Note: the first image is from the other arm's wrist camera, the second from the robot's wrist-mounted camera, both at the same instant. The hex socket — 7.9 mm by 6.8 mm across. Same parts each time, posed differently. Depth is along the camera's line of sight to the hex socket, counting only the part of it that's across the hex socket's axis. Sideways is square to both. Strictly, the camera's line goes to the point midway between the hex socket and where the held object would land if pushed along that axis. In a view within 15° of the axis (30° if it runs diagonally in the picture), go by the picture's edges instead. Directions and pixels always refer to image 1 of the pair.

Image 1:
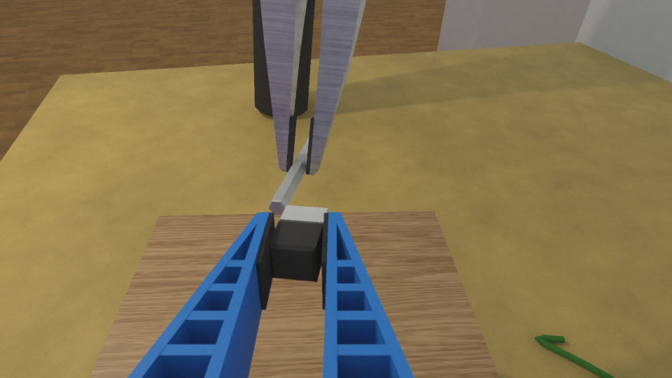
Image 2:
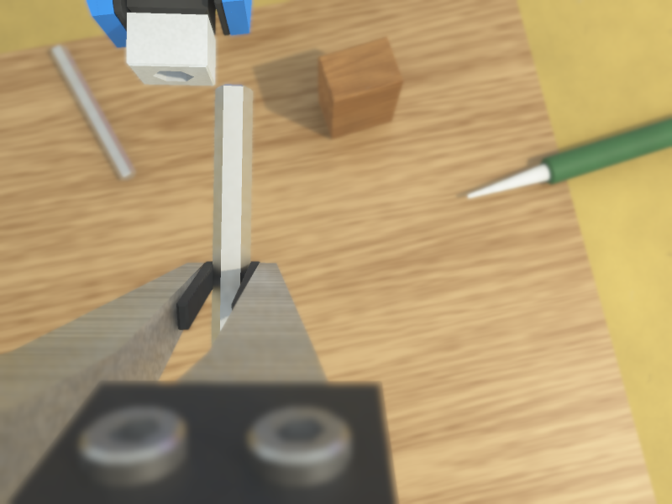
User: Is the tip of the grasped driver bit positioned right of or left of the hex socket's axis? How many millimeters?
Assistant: left, 12 mm
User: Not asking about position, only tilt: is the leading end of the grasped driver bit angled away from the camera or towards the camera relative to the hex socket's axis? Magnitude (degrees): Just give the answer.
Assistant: 0 degrees

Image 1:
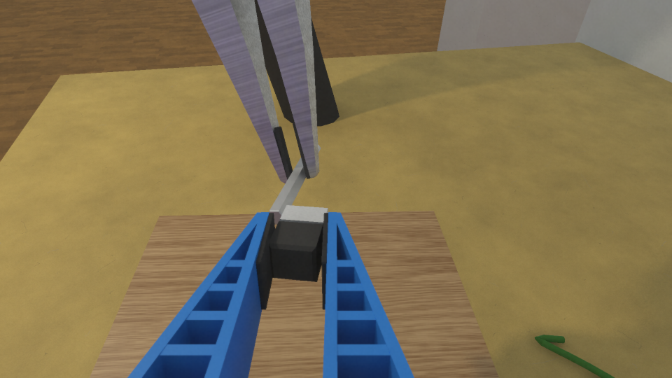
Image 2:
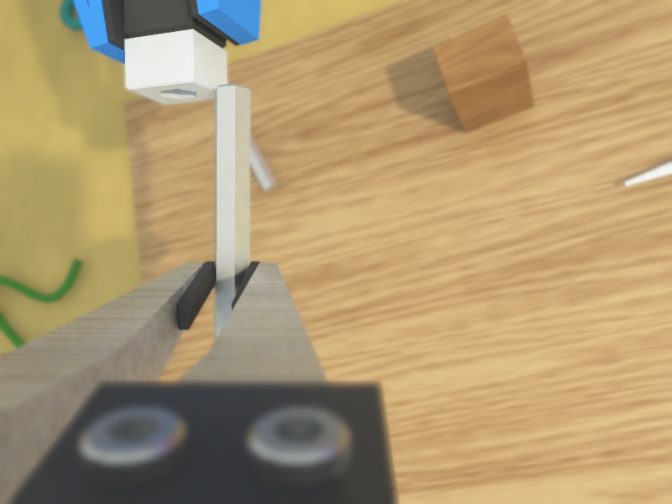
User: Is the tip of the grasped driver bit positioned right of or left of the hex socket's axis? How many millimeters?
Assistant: left, 11 mm
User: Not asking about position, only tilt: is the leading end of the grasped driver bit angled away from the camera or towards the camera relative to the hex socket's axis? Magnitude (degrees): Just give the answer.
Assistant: away, 1 degree

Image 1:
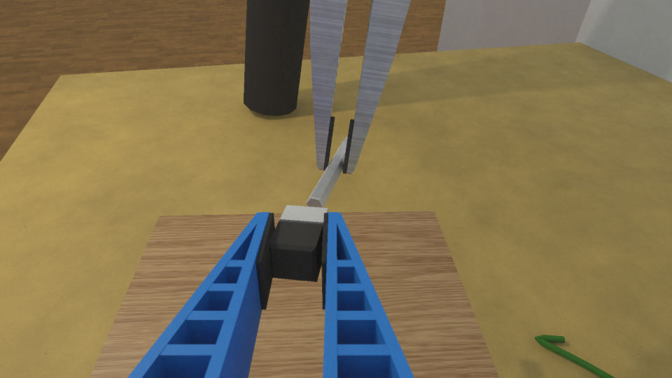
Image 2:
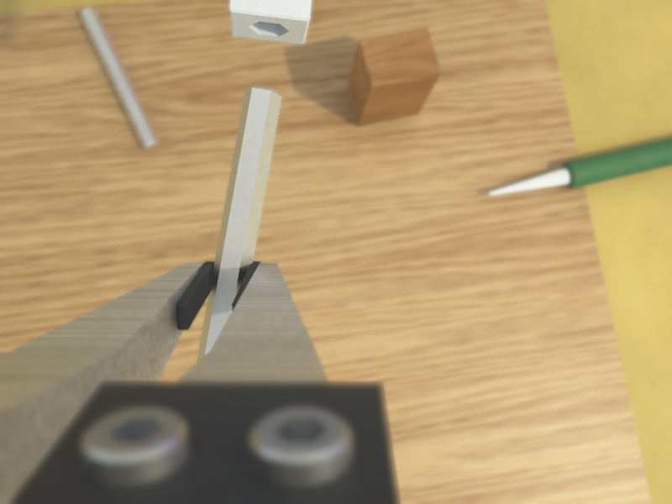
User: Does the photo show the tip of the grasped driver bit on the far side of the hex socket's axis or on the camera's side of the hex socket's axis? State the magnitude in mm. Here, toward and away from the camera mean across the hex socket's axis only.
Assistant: 0 mm
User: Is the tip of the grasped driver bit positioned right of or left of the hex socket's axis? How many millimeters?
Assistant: 0 mm
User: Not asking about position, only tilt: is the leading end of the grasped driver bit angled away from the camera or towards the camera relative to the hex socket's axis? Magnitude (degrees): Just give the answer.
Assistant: away, 2 degrees

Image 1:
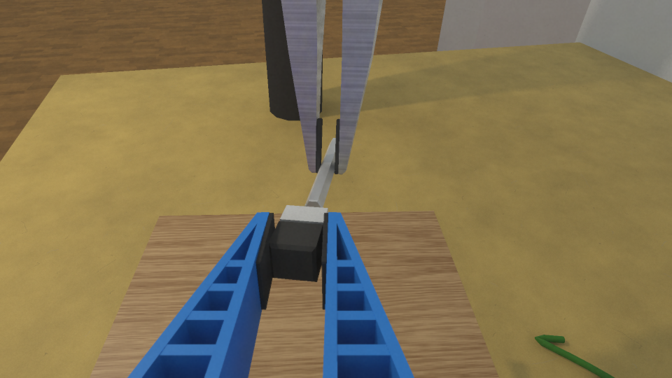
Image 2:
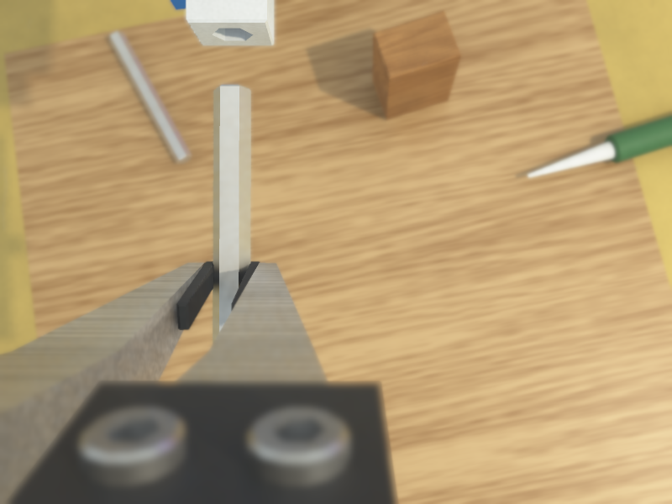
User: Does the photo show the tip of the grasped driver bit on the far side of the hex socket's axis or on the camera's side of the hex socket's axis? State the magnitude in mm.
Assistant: 0 mm
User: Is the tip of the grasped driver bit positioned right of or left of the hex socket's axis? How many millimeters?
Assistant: 0 mm
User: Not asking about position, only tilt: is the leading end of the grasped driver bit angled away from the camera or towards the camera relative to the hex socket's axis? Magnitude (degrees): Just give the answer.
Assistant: 0 degrees

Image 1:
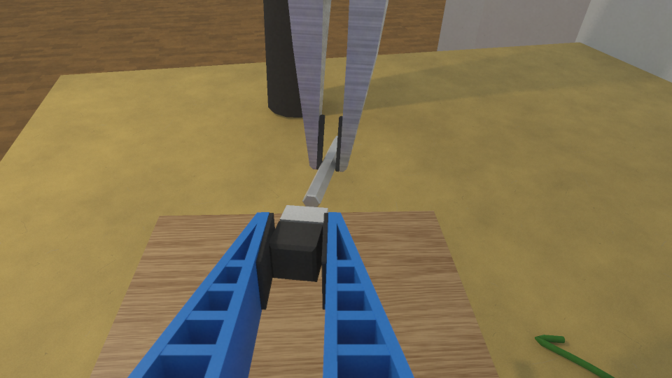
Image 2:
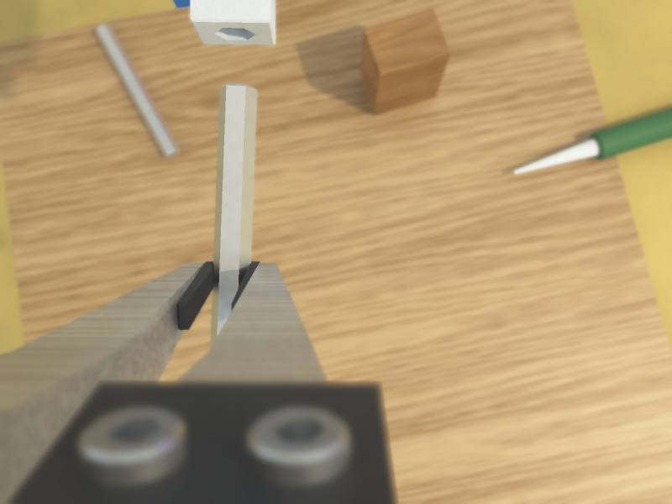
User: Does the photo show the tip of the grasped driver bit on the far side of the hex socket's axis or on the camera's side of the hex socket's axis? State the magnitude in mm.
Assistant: camera's side, 1 mm
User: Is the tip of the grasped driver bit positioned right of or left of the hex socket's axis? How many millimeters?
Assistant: left, 1 mm
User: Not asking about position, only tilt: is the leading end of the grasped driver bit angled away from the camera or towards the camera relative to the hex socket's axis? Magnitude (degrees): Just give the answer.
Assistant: 0 degrees
